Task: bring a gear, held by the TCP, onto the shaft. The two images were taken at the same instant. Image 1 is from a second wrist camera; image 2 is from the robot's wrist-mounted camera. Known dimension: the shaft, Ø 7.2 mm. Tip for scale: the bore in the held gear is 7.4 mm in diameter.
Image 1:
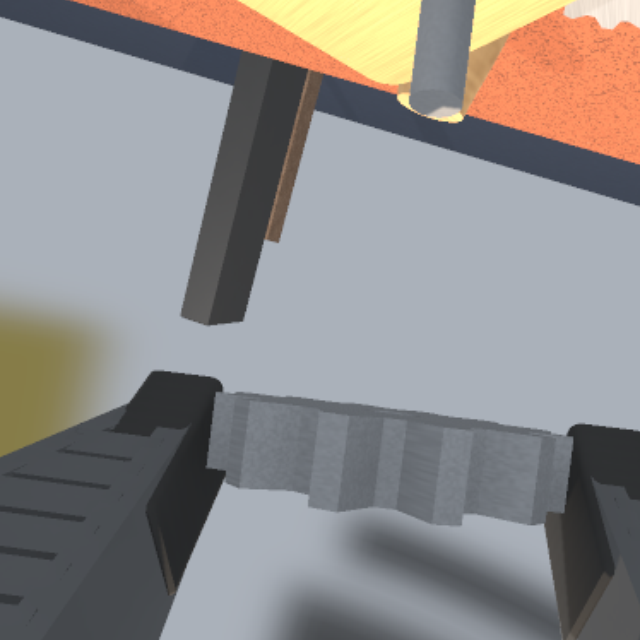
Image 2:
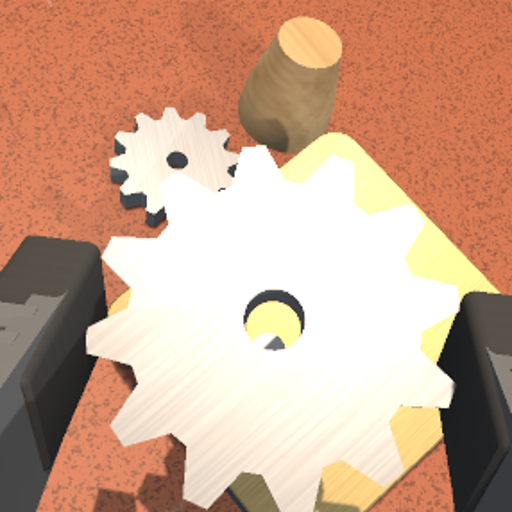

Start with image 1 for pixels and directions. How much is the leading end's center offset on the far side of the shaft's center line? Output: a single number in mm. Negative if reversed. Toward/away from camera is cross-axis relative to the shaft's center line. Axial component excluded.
-0.5
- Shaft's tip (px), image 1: (435, 104)
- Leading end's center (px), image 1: (393, 412)
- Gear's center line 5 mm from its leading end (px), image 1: (388, 450)
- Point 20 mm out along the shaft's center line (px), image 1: (416, 254)
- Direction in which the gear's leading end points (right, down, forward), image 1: [0.12, -0.99, 0.00]
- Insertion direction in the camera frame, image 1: [0.12, -0.99, 0.00]
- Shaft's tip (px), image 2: (268, 350)
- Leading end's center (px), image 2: (273, 328)
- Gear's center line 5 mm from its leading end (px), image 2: (273, 323)
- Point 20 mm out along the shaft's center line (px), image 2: (268, 340)
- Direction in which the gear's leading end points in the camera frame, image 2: [0.00, 0.24, 0.97]
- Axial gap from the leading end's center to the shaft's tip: 41.2 mm
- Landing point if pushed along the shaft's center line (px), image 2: (270, 353)
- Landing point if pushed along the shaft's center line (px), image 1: (432, 101)
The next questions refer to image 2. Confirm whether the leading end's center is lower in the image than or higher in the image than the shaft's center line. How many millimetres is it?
Lower, 0.6 mm
